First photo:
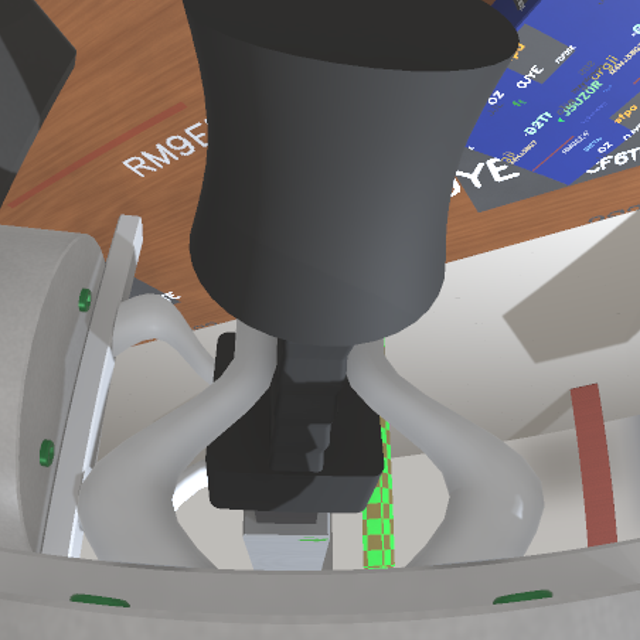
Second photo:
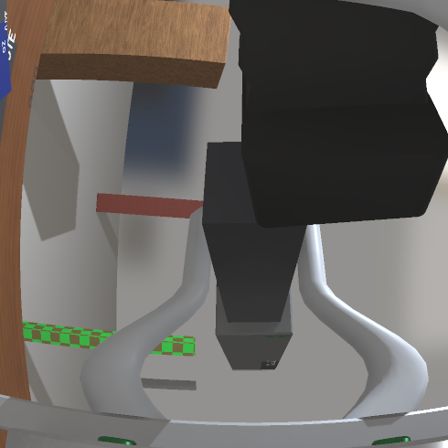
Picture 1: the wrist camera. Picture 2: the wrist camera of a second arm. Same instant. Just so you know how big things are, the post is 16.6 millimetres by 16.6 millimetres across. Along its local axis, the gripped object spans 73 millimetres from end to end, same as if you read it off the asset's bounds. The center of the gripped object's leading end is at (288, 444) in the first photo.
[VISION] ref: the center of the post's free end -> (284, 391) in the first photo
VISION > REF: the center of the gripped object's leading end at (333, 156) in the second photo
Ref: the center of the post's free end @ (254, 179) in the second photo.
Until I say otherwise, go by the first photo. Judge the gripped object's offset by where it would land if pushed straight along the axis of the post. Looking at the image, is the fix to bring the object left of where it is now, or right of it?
The fix is to bring it left.
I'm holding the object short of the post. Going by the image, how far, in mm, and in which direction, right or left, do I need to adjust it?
0.6 mm, left
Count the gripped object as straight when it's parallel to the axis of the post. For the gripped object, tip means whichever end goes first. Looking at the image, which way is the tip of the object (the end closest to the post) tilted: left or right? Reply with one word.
left
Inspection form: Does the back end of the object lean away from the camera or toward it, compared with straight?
The back end leans 7° away from the camera.
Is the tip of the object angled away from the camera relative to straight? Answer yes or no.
no
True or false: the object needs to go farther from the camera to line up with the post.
True
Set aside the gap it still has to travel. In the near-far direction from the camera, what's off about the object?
It's too near the camera.
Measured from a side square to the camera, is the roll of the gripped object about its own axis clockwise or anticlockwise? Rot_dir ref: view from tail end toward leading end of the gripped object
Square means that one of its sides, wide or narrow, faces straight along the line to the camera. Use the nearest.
anticlockwise
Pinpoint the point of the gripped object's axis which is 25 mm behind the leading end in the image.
(302, 354)
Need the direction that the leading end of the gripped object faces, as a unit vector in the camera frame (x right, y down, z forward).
[-0.08, 0.71, 0.71]
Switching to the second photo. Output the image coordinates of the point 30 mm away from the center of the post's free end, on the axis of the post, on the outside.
(254, 20)
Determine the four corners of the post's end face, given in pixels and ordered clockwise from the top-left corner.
(207, 142), (299, 141), (307, 222), (201, 223)
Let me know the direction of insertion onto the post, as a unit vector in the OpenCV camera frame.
[0.00, 0.46, 0.89]
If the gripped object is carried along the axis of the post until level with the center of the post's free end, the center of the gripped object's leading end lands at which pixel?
(328, 174)
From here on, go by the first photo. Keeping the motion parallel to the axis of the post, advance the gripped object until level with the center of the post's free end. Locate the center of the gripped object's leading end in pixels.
(289, 454)
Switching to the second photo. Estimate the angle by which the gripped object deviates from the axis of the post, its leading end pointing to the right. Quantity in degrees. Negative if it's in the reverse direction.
8
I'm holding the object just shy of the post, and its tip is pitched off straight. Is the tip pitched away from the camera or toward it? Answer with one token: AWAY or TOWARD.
TOWARD
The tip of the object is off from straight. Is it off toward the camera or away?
toward
